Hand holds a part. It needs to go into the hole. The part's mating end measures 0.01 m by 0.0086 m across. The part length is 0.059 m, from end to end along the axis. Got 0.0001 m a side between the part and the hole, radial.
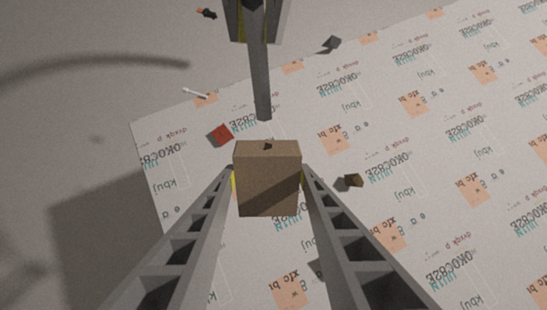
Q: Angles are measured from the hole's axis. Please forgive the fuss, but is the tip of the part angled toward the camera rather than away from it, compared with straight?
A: No

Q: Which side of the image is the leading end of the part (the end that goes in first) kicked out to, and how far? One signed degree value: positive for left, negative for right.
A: -4°

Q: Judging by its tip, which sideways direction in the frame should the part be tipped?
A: Left

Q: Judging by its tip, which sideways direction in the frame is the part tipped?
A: Right
